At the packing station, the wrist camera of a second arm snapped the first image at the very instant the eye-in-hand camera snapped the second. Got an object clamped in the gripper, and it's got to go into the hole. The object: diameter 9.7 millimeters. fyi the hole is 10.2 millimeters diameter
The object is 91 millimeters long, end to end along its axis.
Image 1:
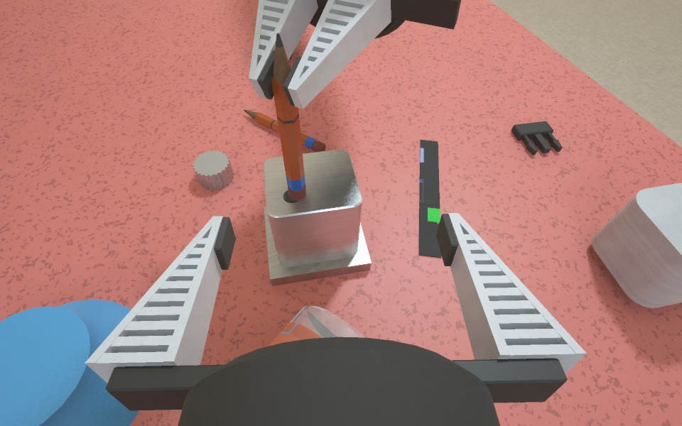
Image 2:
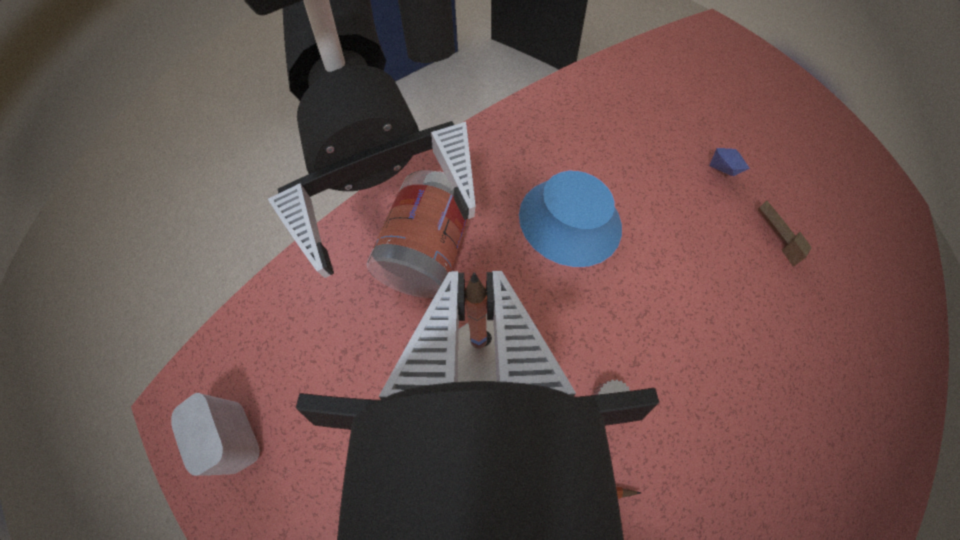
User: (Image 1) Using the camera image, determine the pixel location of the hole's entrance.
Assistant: [292, 196]

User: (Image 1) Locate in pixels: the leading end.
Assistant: [297, 195]

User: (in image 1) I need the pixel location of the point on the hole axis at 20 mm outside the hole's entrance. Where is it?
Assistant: [288, 171]

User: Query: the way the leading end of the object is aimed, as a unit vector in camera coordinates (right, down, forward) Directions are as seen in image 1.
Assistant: [-0.02, 0.60, 0.80]

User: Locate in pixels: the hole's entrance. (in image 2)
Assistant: [483, 338]

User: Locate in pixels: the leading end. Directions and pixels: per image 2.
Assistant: [478, 340]

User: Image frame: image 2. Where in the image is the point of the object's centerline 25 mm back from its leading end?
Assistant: [477, 329]

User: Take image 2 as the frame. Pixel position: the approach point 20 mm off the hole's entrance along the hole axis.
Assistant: [483, 328]

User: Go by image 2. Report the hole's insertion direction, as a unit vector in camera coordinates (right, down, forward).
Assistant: [0.01, 0.44, 0.90]

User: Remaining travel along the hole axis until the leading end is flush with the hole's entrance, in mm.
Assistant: 0.2 mm

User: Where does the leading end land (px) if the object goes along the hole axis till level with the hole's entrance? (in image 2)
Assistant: [478, 341]

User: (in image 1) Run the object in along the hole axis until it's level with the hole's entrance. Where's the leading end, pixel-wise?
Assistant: [297, 195]

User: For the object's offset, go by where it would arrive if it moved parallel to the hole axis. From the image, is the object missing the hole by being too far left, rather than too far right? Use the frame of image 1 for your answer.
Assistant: No

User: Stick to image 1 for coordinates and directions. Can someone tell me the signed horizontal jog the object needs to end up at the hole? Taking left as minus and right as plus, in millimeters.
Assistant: -3.1 mm

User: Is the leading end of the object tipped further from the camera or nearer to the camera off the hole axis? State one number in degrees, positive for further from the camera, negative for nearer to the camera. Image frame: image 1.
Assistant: 0

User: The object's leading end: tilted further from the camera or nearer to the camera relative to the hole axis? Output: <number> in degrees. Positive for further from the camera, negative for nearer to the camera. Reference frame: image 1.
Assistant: 0

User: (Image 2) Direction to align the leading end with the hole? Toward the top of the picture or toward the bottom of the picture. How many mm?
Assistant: Up, 1.7 mm
